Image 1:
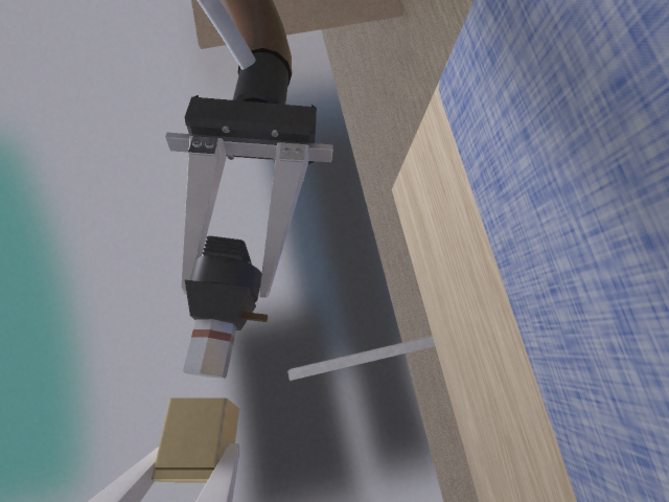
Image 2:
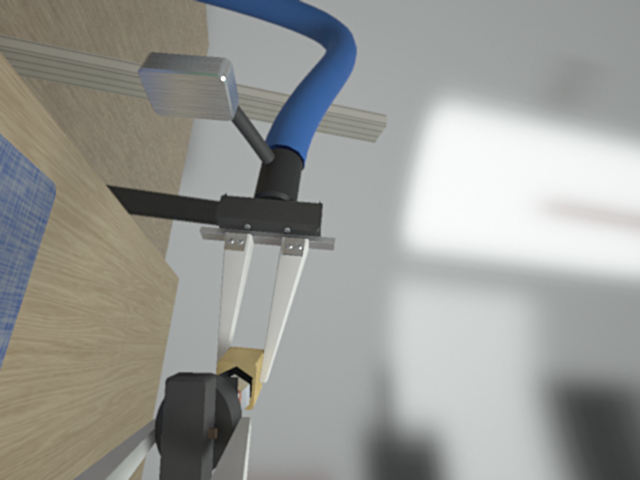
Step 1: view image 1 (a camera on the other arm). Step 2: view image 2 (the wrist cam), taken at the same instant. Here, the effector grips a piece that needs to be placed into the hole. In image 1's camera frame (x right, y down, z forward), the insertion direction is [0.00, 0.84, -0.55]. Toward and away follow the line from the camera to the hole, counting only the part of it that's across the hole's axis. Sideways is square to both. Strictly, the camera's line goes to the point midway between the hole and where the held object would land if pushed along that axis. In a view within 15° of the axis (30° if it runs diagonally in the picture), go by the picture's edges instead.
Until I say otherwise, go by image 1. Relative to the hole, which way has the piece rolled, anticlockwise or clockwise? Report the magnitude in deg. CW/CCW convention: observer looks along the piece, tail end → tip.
anticlockwise, 6°
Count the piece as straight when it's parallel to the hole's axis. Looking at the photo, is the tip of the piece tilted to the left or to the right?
To the left.
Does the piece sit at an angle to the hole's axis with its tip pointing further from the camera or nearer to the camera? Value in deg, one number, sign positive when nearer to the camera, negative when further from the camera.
-10
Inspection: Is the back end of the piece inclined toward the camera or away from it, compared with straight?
The back end is inclined 10° toward the camera.
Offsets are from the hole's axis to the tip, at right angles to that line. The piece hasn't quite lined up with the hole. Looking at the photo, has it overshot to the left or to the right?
It has overshot to the left.
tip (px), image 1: (205, 375)
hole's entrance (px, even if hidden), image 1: (206, 403)
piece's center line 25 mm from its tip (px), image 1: (216, 325)
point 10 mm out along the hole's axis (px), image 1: (210, 382)
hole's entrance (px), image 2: (234, 385)
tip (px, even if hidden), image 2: (234, 393)
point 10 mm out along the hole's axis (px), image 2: (230, 392)
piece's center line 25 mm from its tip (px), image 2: (219, 406)
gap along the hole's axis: 13.0 mm
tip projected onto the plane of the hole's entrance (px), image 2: (239, 384)
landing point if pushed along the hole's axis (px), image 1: (199, 403)
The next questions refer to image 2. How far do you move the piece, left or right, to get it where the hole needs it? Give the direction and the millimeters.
2.2 mm left
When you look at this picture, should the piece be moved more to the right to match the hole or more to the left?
left
